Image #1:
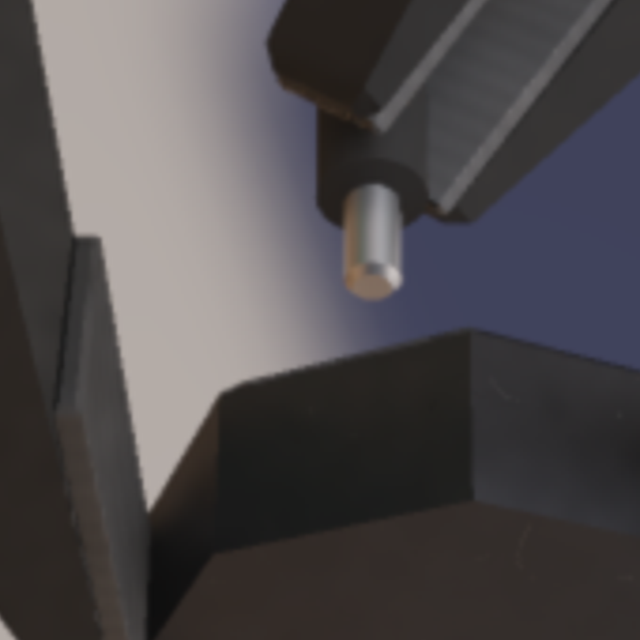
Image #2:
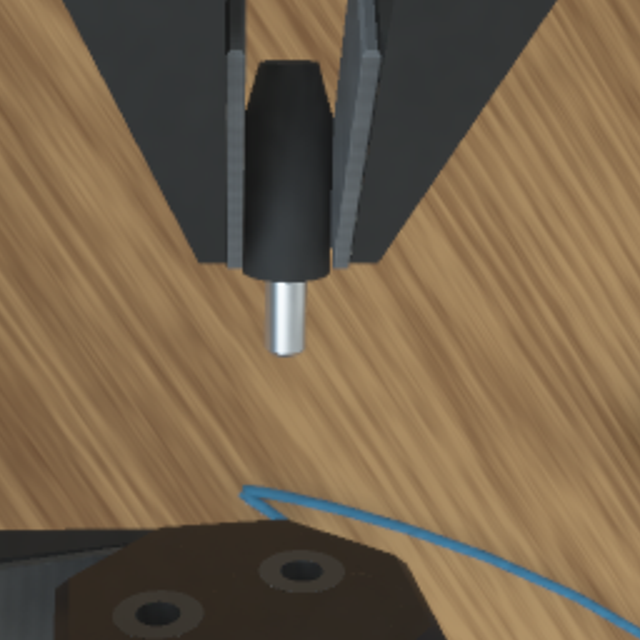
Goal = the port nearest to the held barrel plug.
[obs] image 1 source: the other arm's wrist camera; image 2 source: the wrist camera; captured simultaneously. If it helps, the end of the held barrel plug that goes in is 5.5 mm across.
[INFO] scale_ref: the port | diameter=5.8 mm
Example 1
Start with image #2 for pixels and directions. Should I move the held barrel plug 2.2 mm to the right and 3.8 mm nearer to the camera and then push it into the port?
Yes. It's already straight, so go ahead.

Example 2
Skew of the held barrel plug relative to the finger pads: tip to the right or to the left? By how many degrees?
0.0°
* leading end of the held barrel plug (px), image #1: (372, 287)
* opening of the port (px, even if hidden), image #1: (420, 556)
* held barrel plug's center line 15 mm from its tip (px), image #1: (371, 166)
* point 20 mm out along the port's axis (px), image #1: (418, 370)
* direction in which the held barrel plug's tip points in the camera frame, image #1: [0.01, 0.91, -0.41]
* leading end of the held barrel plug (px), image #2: (285, 353)
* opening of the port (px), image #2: (301, 571)
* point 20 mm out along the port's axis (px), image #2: (301, 433)
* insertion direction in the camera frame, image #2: [0.02, 0.96, 0.28]
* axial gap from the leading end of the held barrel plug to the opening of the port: 29.7 mm
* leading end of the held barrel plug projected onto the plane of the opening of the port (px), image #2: (285, 557)
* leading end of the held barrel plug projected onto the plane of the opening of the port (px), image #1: (372, 557)
